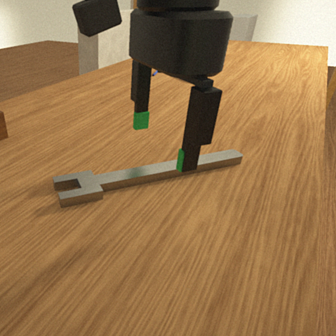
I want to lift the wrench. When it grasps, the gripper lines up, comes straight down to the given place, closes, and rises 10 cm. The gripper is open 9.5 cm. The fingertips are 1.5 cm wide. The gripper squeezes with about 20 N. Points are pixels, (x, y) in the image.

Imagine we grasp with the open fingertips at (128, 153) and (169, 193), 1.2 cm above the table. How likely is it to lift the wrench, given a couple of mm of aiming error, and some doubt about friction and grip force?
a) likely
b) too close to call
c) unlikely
b
